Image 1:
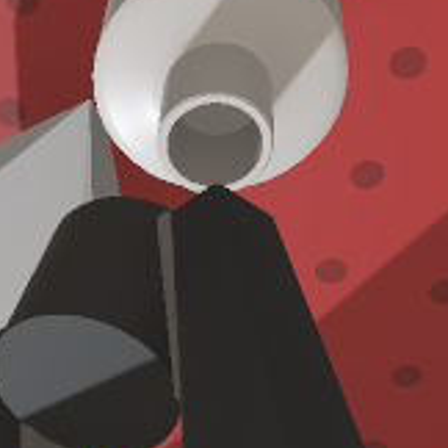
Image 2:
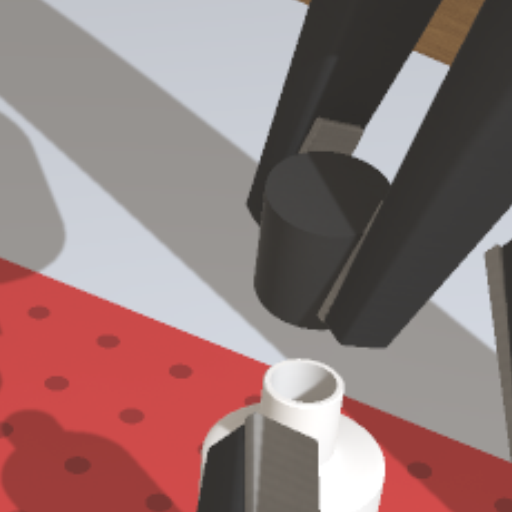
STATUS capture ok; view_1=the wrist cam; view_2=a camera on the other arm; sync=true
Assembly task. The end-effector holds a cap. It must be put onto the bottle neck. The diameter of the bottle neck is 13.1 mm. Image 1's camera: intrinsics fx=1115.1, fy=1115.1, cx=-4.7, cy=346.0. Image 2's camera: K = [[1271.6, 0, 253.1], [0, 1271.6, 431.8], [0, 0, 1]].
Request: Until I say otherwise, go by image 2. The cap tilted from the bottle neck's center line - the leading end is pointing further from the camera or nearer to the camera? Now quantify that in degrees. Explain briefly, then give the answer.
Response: If it were straight, the cap would be seen about 58° from end-on
It's seen about 46° from end-on
Its back end leans 58 - 46 = 12° nearer to the camera, so its leading end points further from the camera
Answer: Further, 12 deg
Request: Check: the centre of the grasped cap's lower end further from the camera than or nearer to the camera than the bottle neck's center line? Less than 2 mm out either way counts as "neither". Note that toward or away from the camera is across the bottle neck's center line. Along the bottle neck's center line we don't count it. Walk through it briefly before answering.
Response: Image 2: leading end at (313, 287), bottle neck at (303, 382)
Image 1: leading end at (135, 267), bottle neck at (214, 145)
Let g be the gap along the axis, d the offset away from image 2's camera, and s the offset to the right in image 2
s ≈ -0.4 mm
In image 2 it looks 13.7 mm out along the axis: 0.8 g + 0.6 d = 13.7
In image 1 it looks -7.2 mm across the axis (right is positive): 0.97 d + 0.23 s = -7.2
Solving: g = 22.6 mm, d = -7.3 mm
Answer: Nearer
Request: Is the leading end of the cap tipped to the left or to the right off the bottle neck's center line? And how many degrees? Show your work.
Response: Leading end at (313, 287)
10 mm back along its center line: (322, 235)
If it were straight, that would be at (321, 227)
The difference has a component of 2.1 px to the right
At about 7.21 px/mm, that's 2.1 / 7.21 = 0.3 mm
Its back end leans asin(0.3 / 10) = 2° that way, so its leading end points to the left
Answer: Left, 2 deg
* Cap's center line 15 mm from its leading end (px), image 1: (92, 369)
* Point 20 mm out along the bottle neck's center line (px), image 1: (209, 245)
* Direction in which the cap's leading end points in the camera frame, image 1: [0.34, -0.67, 0.66]
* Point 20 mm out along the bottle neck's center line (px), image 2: (318, 275)
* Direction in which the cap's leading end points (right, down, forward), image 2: [-0.09, 0.63, 0.77]
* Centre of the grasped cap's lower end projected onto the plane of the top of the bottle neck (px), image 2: (297, 409)
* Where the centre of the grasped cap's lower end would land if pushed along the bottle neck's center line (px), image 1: (150, 154)
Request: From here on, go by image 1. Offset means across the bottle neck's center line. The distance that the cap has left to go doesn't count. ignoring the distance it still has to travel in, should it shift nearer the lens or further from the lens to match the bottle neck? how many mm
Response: nearer the lens, 1.7 mm
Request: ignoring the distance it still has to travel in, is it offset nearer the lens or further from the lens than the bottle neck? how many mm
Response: further from the lens, 1.7 mm
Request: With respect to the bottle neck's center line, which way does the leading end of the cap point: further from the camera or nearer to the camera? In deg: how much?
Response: Nearer, 5 deg
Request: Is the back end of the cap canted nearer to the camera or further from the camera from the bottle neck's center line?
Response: Further
